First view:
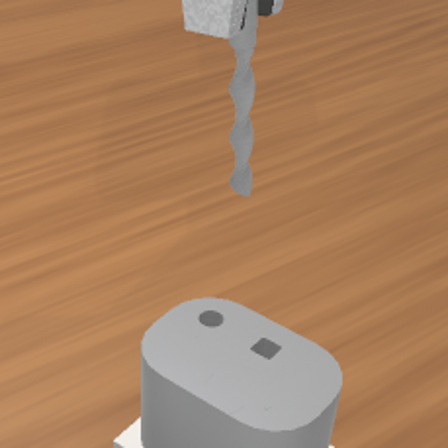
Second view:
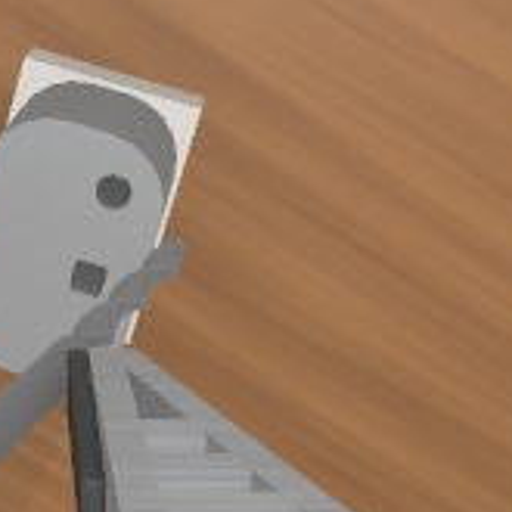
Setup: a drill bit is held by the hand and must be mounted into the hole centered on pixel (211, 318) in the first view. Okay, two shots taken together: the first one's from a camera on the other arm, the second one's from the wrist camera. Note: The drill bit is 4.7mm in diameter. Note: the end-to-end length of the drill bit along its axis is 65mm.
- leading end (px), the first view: (240, 190)
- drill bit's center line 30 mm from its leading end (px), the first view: (242, 71)
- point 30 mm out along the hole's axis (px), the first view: (220, 200)
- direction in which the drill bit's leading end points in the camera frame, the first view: [0.01, 0.59, 0.81]
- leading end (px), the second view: (175, 253)
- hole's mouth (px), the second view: (113, 191)
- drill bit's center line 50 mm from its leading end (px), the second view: (20, 406)
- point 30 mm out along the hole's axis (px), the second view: (88, 255)
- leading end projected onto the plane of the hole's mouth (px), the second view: (188, 198)
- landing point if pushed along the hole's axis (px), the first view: (231, 290)
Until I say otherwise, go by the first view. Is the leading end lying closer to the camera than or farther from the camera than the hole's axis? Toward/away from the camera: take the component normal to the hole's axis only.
farther
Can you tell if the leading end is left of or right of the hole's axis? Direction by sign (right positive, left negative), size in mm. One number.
3.9
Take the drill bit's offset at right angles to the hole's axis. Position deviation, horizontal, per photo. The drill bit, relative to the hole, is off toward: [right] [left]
Right
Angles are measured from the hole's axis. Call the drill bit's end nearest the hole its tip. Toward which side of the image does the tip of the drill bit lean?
Right
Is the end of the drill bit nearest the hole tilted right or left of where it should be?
right
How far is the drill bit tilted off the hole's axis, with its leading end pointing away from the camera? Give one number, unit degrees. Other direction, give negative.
14
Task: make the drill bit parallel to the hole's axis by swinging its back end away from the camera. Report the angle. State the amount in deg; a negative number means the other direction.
14
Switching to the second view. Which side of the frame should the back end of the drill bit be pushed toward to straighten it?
Right
